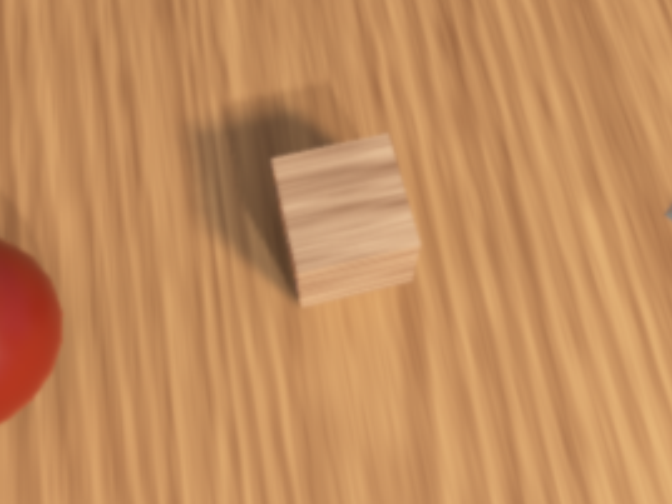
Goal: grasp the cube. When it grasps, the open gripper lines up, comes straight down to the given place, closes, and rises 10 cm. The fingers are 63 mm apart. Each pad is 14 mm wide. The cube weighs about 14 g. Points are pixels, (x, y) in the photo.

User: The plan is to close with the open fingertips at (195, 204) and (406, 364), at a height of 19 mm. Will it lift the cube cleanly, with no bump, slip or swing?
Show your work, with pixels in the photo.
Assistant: Way in: clear.
The fingers overlap it by 10 mm from their tips.
They meet a corner or a slope.
That's too steep for friction to hold.
Answer: No.
